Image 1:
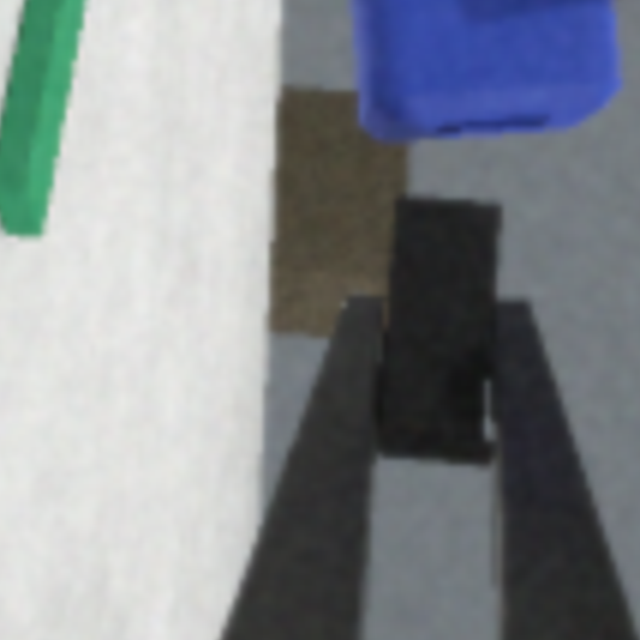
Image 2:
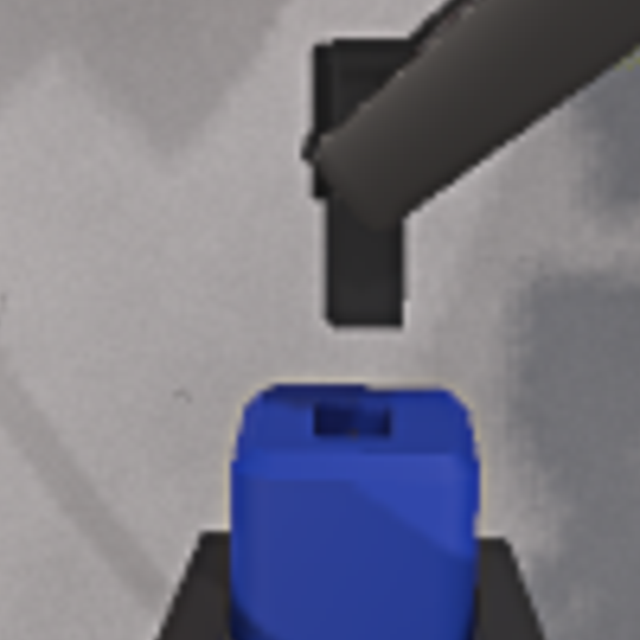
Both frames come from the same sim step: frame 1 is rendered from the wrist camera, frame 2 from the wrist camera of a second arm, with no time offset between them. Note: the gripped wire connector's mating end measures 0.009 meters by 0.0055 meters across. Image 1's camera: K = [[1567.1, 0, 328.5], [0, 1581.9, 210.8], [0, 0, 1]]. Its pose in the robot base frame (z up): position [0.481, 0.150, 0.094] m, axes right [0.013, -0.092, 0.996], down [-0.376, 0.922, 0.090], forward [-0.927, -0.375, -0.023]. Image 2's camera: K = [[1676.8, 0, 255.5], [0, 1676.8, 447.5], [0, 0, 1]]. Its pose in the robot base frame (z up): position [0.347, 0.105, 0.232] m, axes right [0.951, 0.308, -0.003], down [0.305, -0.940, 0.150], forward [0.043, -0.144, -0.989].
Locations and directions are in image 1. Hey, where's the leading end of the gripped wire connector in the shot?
(449, 201)
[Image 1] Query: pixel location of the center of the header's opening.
(494, 124)
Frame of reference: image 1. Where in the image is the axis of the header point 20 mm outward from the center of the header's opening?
(514, 359)
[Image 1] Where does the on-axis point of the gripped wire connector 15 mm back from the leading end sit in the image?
(434, 379)
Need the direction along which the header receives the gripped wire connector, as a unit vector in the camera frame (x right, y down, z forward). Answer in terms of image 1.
[-0.08, -0.99, 0.08]
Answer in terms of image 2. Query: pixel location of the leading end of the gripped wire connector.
(362, 326)
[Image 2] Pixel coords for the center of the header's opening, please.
(353, 419)
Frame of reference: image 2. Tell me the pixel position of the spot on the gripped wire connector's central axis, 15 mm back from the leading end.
(365, 132)
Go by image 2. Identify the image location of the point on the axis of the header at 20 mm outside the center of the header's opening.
(358, 159)
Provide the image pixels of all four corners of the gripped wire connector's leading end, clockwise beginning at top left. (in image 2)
(322, 321), (389, 322), (405, 331), (333, 331)
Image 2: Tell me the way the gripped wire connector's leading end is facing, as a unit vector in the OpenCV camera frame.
[-0.01, 0.99, 0.15]
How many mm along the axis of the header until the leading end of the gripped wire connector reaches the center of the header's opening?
6 mm
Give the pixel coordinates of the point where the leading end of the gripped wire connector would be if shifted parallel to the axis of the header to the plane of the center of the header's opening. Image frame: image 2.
(360, 402)
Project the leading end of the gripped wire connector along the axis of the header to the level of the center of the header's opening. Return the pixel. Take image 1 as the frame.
(443, 127)
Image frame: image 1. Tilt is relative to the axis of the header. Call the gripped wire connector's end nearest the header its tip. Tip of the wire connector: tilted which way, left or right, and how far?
9° to the right
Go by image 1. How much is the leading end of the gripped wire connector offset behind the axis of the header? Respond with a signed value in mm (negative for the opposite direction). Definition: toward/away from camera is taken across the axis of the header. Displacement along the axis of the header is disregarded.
-1
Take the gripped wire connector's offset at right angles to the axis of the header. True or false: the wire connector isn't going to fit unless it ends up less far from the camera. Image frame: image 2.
True
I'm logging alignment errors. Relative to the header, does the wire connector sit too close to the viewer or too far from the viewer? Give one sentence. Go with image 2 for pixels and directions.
It sits too far from the viewer.
